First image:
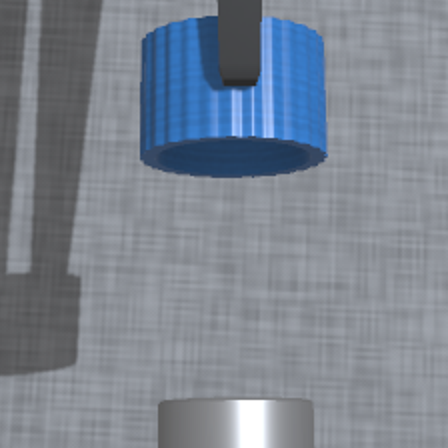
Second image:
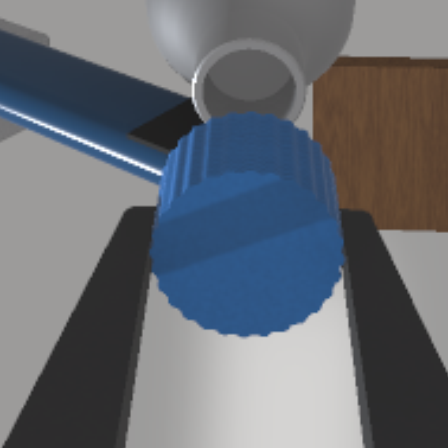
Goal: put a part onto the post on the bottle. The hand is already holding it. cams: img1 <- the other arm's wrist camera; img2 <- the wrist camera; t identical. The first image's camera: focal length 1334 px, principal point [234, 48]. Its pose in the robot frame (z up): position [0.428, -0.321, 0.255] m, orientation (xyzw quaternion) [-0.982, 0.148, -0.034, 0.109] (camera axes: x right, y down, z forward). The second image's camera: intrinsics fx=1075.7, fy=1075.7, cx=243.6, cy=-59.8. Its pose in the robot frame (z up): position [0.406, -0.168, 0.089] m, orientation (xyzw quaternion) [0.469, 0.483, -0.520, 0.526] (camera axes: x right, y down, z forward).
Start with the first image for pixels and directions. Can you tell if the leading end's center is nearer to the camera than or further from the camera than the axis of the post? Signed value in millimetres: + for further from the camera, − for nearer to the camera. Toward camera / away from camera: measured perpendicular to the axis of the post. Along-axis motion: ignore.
0
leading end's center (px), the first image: [233, 158]
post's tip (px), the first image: [235, 401]
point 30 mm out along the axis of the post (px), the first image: [233, 136]
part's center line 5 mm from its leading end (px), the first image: [233, 117]
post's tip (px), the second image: [249, 92]
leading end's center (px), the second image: [247, 190]
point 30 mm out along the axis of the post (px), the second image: [247, 201]
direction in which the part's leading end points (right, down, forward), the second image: [0.01, -0.31, 0.95]
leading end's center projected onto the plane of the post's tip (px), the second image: [249, 92]
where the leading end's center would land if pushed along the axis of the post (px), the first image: [235, 401]
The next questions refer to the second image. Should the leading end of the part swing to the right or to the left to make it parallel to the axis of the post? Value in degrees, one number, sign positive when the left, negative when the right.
0
